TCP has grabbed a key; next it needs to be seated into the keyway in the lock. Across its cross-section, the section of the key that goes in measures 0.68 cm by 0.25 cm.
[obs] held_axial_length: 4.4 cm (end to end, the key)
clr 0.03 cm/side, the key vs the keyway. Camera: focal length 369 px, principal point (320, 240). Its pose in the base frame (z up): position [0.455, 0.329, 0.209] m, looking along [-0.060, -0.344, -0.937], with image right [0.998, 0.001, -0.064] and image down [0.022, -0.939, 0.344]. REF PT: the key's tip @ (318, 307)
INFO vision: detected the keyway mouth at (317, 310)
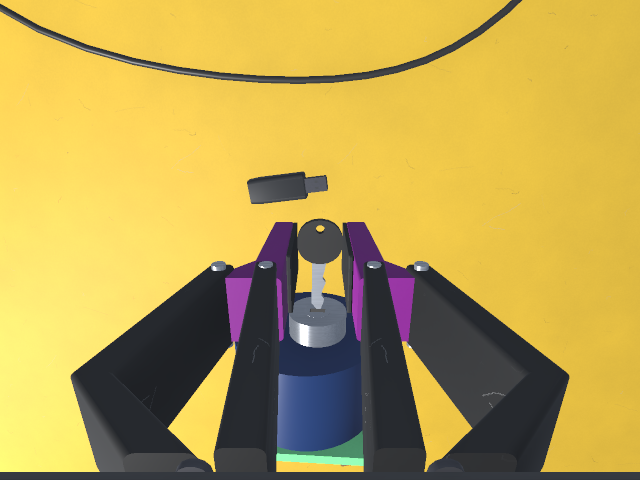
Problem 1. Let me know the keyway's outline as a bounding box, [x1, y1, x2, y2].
[309, 308, 325, 312]

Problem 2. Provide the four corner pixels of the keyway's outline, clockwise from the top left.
(310, 308), (325, 309), (325, 312), (309, 311)

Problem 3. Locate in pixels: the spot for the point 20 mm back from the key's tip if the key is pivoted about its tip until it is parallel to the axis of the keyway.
(318, 270)

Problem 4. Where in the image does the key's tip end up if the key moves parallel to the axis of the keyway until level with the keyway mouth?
(318, 309)

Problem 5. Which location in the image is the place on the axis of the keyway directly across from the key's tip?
(317, 308)

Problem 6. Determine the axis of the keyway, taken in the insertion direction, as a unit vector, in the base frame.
[0.00, -1.00, 0.00]

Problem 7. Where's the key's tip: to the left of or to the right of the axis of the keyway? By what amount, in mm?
0.4 mm right

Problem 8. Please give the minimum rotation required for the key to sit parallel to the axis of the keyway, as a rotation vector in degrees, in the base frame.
[2, 0, 1]

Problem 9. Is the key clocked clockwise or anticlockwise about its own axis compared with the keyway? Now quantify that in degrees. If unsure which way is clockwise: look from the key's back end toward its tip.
Unclear from this view: probably between 6° clockwise and 26° anticlockwise. I'd look again from closer, or from another side.

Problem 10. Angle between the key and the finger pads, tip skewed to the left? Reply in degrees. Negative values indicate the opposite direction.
1

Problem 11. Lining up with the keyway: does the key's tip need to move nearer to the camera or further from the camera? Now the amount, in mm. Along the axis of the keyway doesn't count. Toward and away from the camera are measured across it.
0.5 mm nearer
